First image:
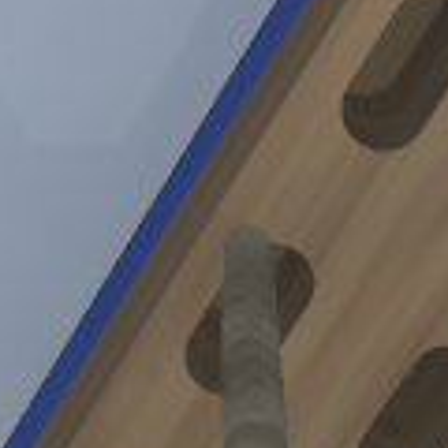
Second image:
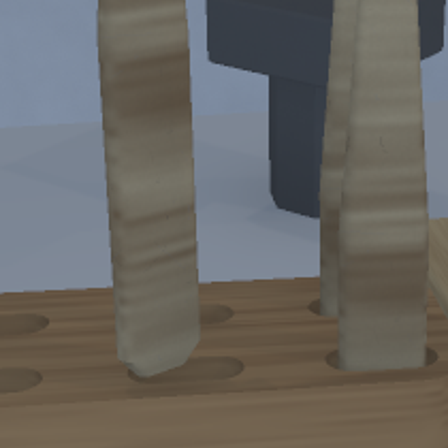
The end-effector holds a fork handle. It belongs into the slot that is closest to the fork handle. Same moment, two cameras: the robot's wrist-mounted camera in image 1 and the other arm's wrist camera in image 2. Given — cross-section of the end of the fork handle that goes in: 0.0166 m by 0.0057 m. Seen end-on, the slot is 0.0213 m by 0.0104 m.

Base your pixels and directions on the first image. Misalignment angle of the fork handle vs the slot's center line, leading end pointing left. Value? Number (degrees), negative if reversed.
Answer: 0
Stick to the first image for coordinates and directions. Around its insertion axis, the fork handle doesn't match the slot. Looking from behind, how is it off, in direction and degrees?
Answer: Counter-clockwise by 33°
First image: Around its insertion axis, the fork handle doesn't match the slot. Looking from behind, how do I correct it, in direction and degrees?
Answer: Clockwise by 33°
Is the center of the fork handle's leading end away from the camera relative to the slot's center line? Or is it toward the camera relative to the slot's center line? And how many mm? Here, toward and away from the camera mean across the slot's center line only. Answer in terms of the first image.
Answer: Toward, 5.4 mm
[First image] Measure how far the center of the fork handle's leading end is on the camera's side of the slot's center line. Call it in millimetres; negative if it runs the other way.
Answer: 5.4
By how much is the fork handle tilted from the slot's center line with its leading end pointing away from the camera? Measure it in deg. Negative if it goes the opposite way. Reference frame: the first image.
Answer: 0
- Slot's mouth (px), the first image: [249, 320]
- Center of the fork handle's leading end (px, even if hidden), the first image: [248, 283]
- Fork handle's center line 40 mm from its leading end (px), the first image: [253, 402]
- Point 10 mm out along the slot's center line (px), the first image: [249, 347]
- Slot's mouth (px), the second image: [186, 369]
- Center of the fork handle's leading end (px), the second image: [160, 367]
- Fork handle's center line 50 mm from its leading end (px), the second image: [146, 94]
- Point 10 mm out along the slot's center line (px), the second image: [184, 319]
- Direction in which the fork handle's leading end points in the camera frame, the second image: [-0.01, 0.93, 0.37]
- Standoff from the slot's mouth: 2.1 mm
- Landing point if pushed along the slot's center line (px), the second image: [161, 377]
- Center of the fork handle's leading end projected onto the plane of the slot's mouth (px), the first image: [248, 278]
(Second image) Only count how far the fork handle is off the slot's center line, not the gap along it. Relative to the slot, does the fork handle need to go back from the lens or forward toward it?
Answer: Back from the lens, 2.9 mm.
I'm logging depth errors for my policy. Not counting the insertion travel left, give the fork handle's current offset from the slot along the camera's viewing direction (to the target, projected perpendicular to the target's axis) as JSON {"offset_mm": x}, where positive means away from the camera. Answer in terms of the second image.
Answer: {"offset_mm": -2.9}
